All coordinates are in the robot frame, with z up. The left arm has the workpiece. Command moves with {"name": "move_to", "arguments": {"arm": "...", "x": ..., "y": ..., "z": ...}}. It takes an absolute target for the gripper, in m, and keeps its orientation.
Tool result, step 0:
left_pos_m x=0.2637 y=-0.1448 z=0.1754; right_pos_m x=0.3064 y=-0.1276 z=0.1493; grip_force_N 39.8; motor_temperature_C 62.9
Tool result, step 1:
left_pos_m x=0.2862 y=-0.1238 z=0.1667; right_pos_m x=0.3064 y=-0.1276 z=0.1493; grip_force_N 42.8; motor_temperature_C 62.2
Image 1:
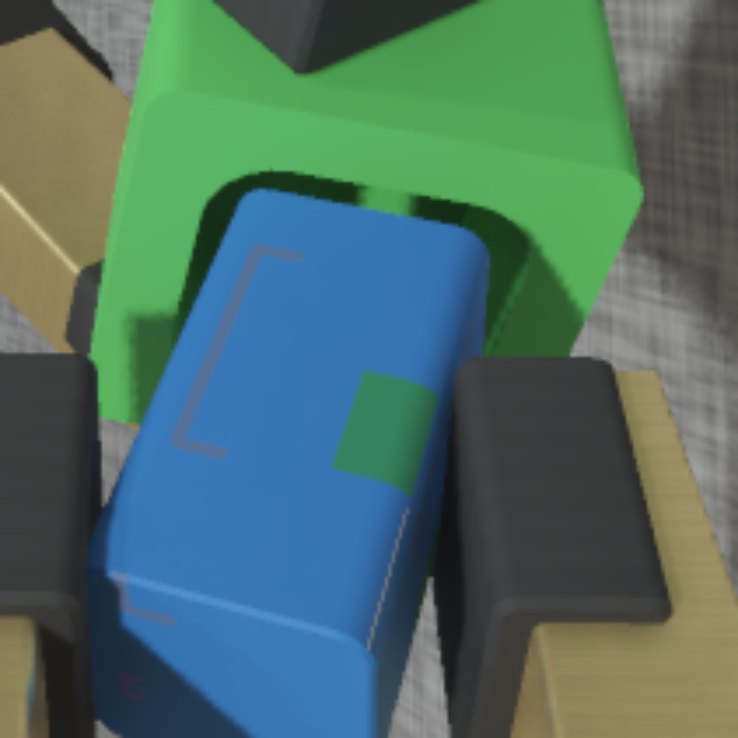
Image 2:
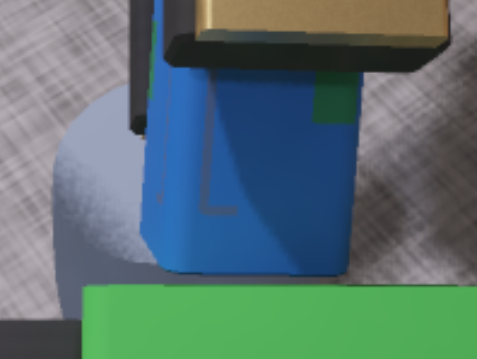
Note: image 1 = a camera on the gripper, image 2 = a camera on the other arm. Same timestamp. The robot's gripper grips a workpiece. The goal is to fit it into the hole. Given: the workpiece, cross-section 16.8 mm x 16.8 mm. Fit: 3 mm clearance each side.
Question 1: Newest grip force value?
42.8 N
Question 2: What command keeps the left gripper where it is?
{"name": "move_to", "arguments": {"arm": "left", "x": 0.2862, "y": -0.1238, "z": 0.1667}}
